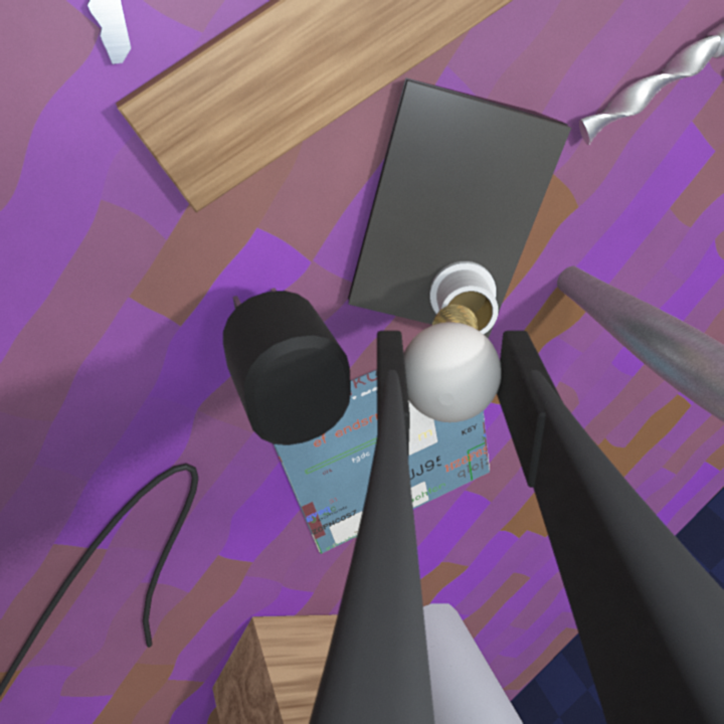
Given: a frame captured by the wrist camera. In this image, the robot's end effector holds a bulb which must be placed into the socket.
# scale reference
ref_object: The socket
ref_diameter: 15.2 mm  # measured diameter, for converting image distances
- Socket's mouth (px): [469, 312]
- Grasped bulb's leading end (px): [455, 323]
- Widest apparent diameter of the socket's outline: 49 px
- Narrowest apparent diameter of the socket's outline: 43 px
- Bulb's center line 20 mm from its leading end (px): [451, 353]
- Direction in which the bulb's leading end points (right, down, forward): [0.17, -0.49, 0.85]
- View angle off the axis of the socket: 26°
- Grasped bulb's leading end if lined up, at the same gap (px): [470, 317]
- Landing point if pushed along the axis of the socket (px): [454, 319]

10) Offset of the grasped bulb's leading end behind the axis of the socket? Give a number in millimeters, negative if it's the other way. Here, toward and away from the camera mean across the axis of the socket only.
0.5

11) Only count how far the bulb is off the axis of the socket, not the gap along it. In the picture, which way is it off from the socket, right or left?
left
